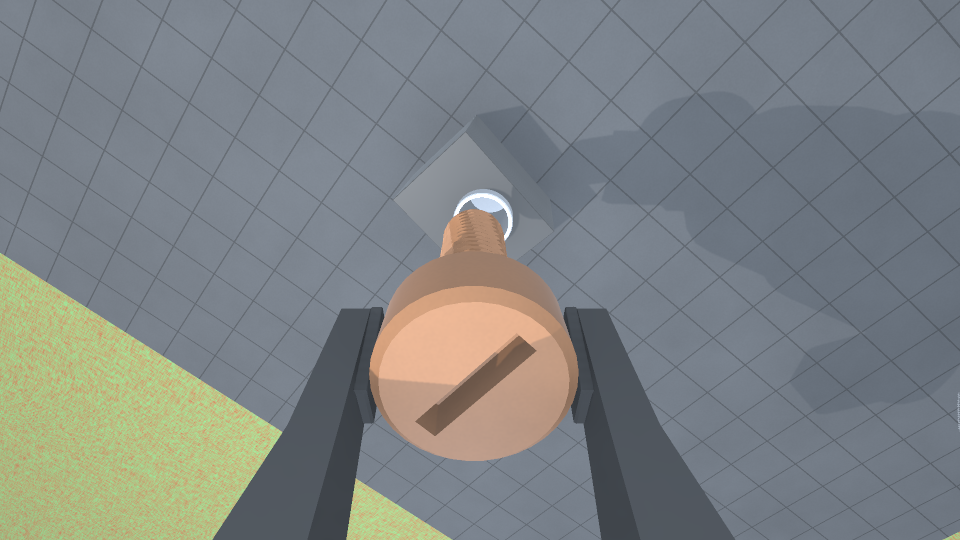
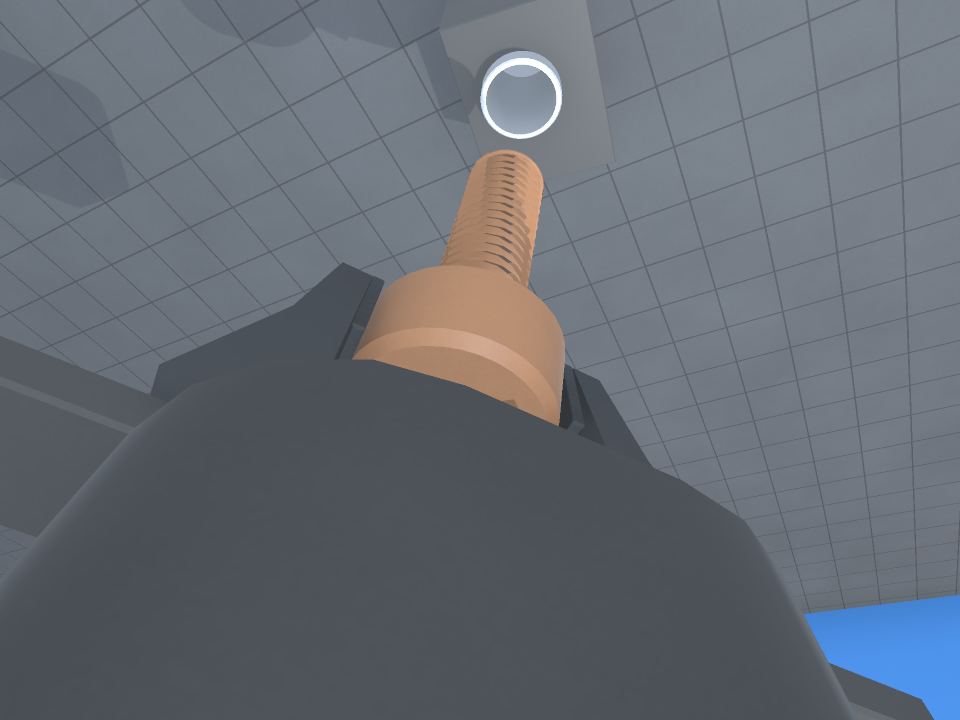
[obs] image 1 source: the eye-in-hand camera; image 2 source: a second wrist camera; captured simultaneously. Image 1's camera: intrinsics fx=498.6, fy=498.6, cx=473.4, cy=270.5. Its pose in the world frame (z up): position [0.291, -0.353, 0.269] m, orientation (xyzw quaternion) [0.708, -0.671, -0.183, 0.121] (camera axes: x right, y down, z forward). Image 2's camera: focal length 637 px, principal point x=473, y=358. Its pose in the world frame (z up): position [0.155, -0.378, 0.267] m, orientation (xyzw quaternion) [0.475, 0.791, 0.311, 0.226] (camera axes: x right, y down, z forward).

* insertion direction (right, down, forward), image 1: [0.10, -0.42, 0.90]
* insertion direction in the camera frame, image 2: [0.06, -0.71, 0.71]
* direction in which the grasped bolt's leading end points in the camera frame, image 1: [0.00, -0.39, 0.92]
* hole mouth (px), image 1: x=482, y=222
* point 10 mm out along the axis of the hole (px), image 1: x=480, y=230
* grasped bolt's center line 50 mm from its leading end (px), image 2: x=476, y=302
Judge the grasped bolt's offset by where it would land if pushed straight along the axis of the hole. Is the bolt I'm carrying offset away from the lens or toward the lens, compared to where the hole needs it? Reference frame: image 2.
It's offset away from the lens.
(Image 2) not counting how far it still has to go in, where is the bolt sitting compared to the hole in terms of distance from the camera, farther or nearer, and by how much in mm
farther, 6.6 mm
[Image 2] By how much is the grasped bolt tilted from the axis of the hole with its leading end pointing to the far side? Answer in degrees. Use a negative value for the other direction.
1
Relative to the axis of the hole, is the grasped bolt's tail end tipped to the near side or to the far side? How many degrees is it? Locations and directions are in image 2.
near side, 1 degree
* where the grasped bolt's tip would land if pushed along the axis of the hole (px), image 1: x=482, y=204
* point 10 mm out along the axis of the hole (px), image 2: x=520, y=115
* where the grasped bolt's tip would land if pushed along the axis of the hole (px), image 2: x=510, y=122
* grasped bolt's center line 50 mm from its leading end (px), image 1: x=473, y=306
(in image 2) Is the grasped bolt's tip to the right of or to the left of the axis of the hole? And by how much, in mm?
left, 3.1 mm
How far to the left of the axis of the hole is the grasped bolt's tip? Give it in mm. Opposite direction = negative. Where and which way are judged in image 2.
3.1
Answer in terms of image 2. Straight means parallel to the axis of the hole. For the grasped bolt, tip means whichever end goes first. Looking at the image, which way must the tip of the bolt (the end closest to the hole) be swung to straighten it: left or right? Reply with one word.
left
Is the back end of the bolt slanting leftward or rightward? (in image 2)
It slants leftward.
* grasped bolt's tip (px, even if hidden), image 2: x=507, y=183
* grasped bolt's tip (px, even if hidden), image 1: x=473, y=236
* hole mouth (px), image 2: x=521, y=100
